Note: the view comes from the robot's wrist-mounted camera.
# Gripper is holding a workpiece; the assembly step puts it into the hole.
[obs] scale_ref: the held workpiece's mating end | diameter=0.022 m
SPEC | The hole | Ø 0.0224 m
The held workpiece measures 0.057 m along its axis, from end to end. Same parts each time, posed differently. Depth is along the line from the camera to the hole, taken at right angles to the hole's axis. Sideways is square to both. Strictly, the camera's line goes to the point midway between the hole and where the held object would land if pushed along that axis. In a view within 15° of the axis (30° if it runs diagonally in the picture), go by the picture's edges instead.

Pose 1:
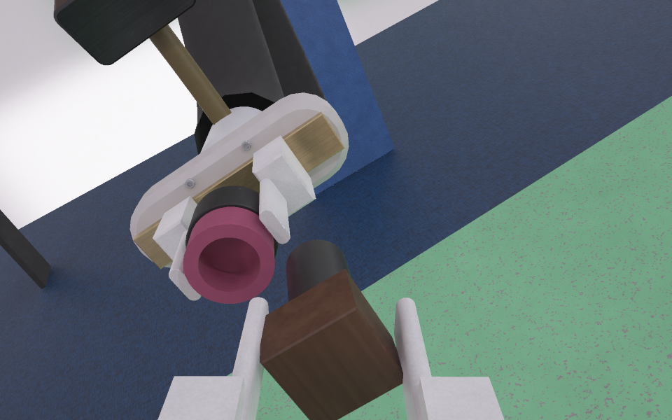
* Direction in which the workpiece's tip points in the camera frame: [-0.13, -0.38, 0.92]
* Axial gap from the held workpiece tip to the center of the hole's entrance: 6.1 mm

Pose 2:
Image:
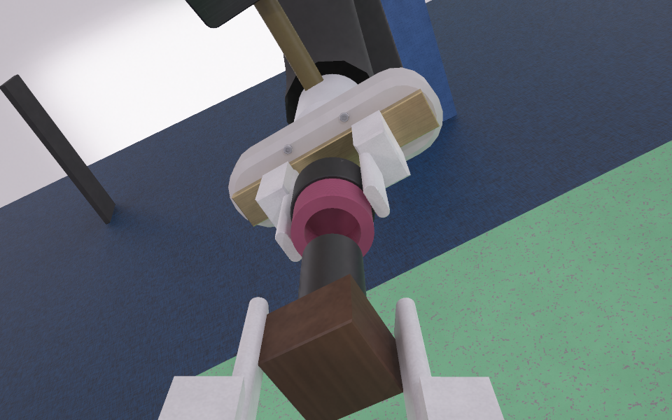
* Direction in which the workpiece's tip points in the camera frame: [0.00, -0.45, 0.89]
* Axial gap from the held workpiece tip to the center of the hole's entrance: 19.4 mm

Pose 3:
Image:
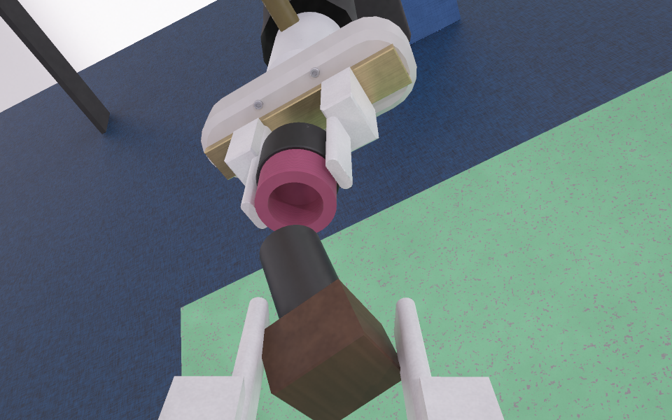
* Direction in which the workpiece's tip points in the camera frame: [-0.32, -0.57, 0.76]
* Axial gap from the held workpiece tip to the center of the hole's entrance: 30.0 mm

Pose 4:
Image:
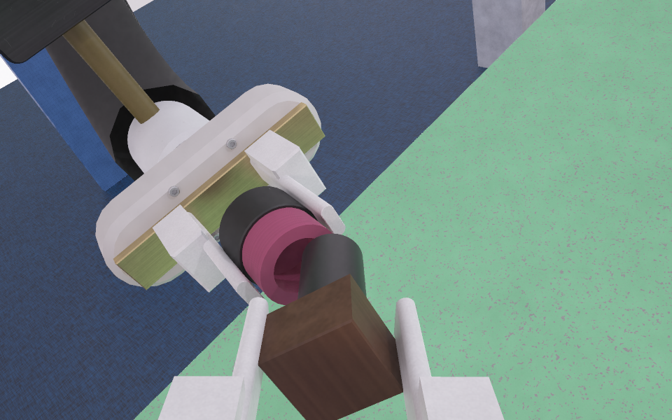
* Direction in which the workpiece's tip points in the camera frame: [0.00, -0.45, 0.89]
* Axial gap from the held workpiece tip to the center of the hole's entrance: 7.1 mm

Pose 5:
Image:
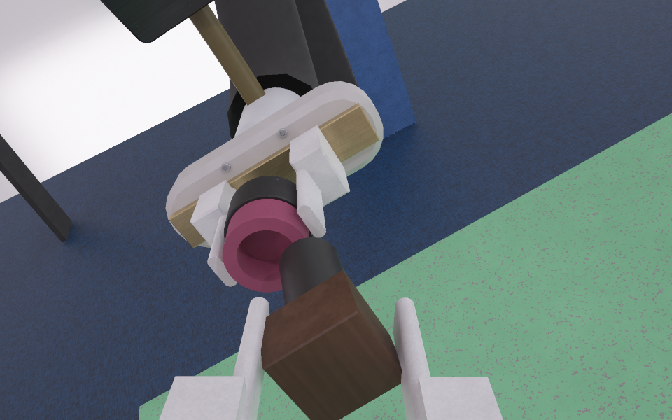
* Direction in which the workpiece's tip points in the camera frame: [-0.18, -0.41, 0.90]
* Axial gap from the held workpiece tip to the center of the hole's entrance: 10.6 mm

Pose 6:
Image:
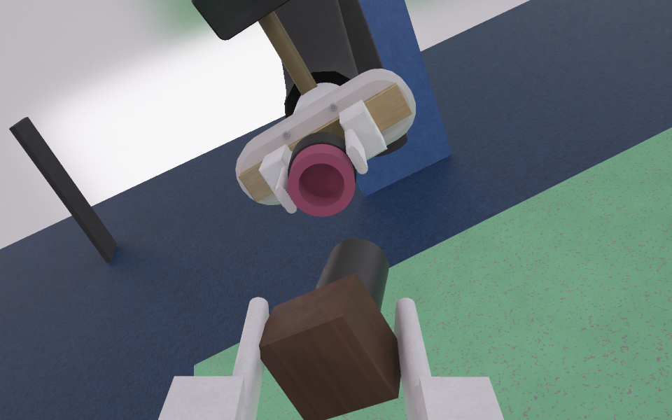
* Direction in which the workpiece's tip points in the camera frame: [0.20, -0.39, 0.90]
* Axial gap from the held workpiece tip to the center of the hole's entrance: 72.2 mm

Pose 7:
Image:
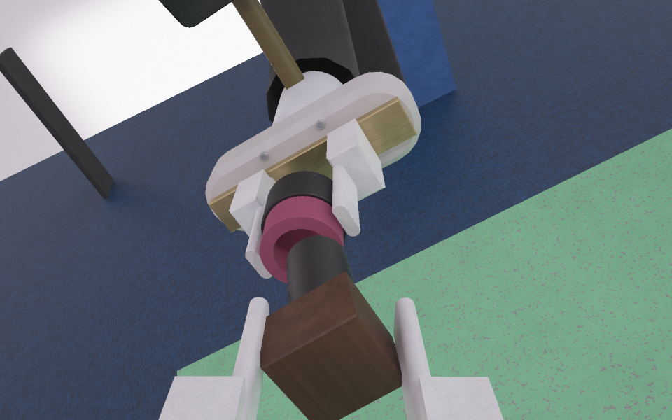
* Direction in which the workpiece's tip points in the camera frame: [-0.12, -0.43, 0.90]
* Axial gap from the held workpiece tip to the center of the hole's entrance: 14.7 mm

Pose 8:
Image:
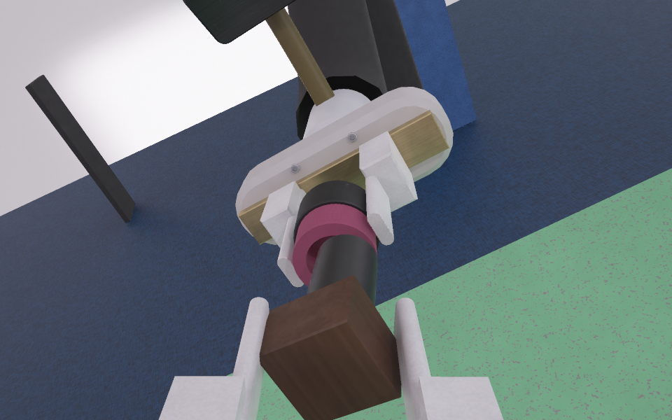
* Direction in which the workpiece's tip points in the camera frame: [0.11, -0.44, 0.89]
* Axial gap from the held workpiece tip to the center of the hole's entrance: 11.7 mm
